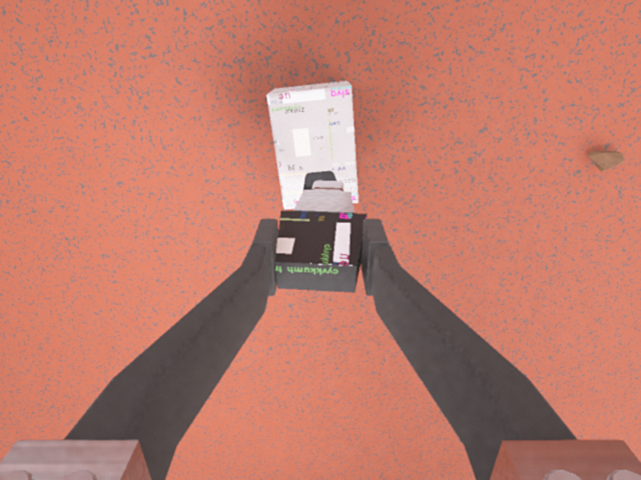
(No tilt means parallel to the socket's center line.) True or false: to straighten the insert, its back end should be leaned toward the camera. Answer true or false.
true

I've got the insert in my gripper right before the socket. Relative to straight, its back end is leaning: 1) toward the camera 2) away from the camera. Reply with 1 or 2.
2

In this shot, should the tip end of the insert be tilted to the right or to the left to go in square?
It should be tilted to the left.

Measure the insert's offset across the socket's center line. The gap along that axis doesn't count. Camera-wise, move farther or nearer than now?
Farther

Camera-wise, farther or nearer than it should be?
Nearer

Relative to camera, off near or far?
Near

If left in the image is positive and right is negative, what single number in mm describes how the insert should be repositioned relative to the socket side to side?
+4.1 mm

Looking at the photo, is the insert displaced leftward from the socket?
No

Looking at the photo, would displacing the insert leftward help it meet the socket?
Yes

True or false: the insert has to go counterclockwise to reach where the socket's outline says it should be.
True.

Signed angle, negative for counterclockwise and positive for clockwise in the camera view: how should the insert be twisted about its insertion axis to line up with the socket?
-6°

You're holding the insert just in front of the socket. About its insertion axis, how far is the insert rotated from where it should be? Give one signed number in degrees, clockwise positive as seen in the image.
+6°
